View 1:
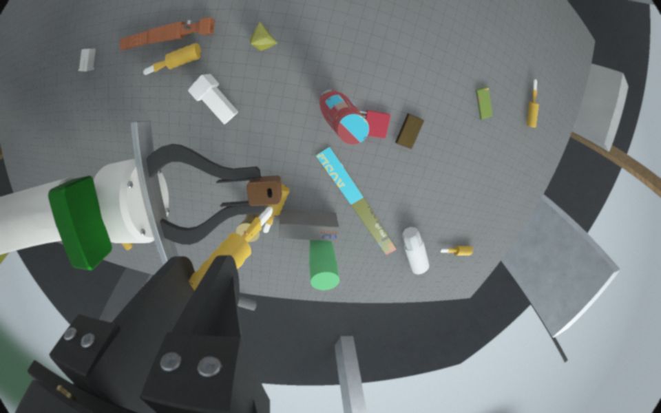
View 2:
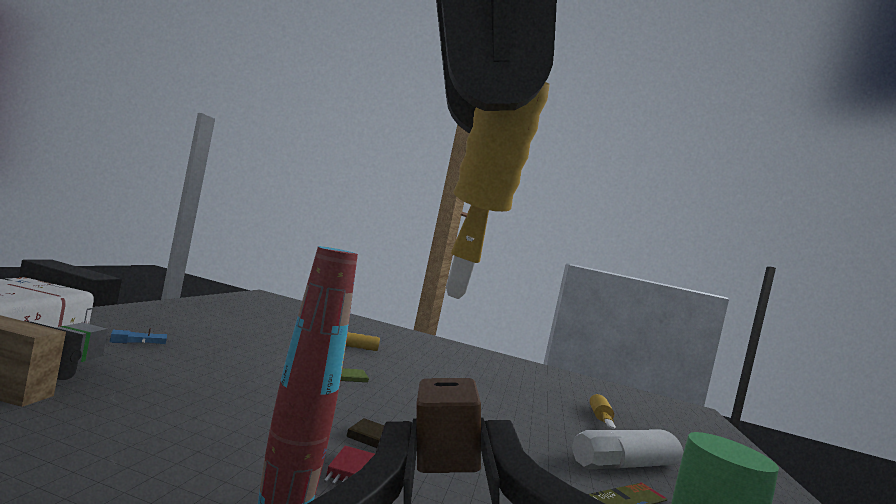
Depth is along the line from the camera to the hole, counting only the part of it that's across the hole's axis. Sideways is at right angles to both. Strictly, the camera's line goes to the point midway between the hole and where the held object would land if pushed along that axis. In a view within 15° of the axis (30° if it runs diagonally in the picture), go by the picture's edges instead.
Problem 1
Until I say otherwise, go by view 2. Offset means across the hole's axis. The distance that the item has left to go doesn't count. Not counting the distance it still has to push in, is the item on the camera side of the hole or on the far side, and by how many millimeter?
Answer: On the far side, 3.4 mm.
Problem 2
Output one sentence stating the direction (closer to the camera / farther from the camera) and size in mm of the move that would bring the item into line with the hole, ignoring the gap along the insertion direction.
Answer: Move it 3.4 mm closer to the camera.
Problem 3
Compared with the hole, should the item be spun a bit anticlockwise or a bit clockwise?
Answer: anticlockwise
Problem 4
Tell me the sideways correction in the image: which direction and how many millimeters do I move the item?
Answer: Left, 2.1 mm
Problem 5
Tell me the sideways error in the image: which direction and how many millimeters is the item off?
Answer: Right, 2.1 mm
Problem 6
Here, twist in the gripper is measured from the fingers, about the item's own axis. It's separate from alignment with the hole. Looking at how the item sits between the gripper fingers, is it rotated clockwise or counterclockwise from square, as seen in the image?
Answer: Clockwise
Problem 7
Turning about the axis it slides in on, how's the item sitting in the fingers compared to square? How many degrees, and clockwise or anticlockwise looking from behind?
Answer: 10 degrees clockwise
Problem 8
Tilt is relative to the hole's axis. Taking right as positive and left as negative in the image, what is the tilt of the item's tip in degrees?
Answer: -14°
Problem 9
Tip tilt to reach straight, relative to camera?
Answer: 27° toward the camera.
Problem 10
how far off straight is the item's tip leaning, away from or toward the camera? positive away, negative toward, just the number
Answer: +27°
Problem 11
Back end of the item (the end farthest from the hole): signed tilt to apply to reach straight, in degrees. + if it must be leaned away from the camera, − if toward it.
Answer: 27°
